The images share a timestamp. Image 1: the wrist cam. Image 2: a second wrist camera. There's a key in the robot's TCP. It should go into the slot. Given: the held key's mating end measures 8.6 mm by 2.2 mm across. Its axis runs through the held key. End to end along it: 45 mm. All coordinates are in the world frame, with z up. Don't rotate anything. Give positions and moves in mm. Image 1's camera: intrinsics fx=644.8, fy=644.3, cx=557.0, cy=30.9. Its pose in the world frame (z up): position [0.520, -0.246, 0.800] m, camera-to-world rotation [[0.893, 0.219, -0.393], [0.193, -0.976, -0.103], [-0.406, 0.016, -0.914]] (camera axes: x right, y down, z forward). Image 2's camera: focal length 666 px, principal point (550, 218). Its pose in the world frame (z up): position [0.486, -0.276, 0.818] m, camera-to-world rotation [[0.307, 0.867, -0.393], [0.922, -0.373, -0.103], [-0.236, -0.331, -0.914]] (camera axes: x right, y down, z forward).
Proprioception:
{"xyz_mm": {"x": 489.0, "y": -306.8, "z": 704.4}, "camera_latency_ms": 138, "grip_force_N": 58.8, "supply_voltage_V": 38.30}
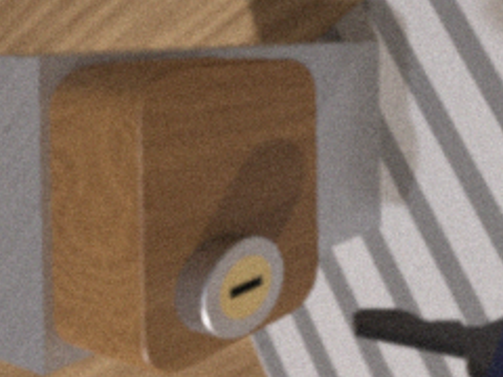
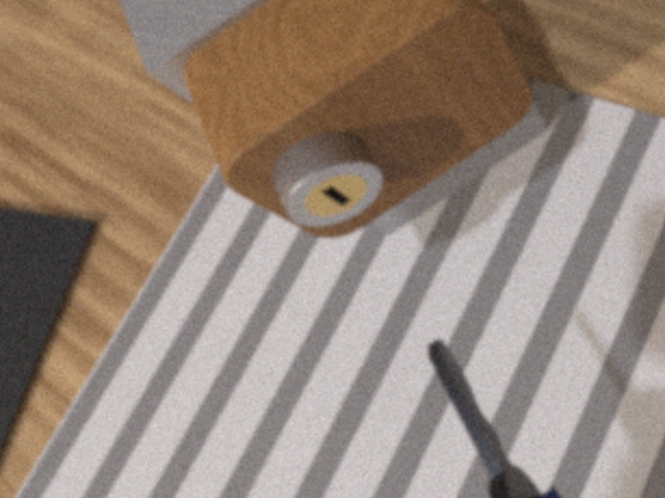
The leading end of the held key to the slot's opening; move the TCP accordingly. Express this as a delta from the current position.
{"x": -47.8, "y": -21.4, "z": -19.8}

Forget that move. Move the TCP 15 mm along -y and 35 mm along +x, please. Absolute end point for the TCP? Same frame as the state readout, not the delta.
{"x": 524.0, "y": -321.8, "z": 704.4}
